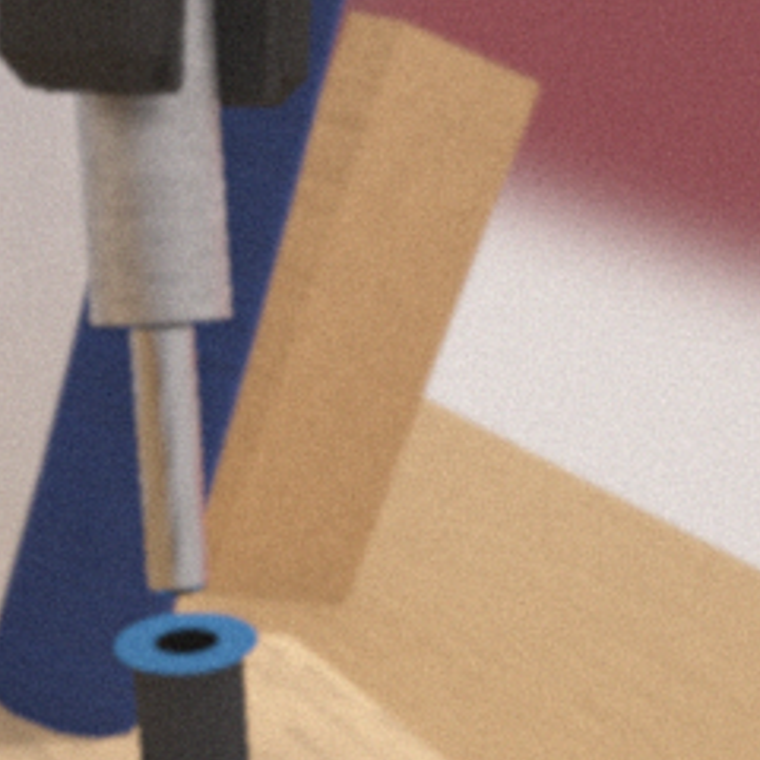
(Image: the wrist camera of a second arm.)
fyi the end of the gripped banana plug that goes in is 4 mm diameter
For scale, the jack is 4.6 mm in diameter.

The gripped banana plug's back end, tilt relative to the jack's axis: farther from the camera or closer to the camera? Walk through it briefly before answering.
If it were straight, the gripped banana plug would be seen about 68° from end-on
It's seen about 77° from end-on
Its back end leans 77 - 68 = 9° farther from the camera, so its tip points closer to the camera
Final answer: Farther

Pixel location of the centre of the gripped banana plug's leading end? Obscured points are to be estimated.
(179, 590)

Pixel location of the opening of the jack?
(186, 641)

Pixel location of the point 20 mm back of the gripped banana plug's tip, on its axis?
(159, 288)

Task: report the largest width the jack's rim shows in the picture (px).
68

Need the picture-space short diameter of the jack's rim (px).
28

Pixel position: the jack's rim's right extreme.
(220, 639)

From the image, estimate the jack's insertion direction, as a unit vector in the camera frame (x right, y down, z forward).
[0.05, 0.95, 0.30]

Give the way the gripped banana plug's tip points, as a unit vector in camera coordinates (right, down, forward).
[0.06, 0.99, 0.14]

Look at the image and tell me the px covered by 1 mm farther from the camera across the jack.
6.2

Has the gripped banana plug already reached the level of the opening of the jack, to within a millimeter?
No

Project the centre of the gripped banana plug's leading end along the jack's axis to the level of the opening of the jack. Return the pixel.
(183, 641)

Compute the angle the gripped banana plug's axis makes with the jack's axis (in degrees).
9
